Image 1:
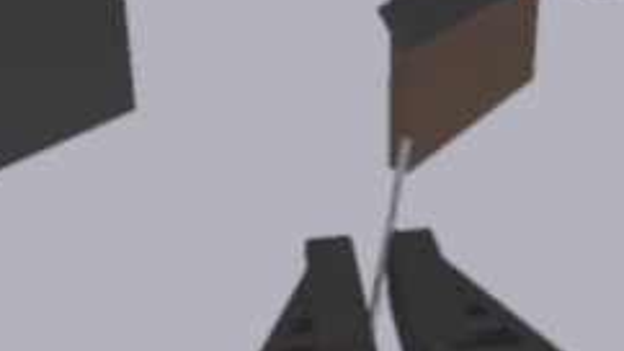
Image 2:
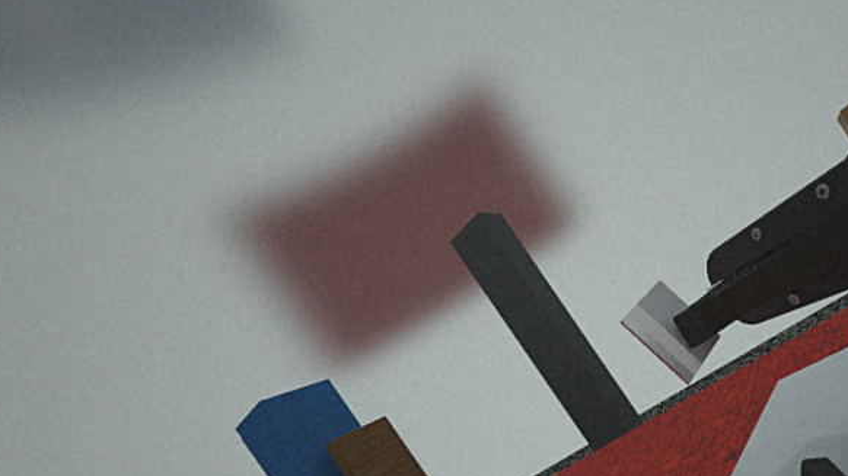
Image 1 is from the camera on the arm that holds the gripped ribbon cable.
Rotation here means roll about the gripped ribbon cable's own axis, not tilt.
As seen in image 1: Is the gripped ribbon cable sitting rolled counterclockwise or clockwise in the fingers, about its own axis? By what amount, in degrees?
8 degrees clockwise
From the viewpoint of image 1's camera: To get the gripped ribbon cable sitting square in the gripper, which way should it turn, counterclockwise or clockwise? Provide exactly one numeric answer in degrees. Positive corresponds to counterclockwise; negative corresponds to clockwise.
8
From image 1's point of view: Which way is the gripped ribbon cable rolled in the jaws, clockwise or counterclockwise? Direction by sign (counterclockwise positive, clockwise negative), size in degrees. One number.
-8
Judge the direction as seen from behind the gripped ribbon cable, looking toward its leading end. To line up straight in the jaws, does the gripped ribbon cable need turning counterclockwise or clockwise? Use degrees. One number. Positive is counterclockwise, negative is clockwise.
8
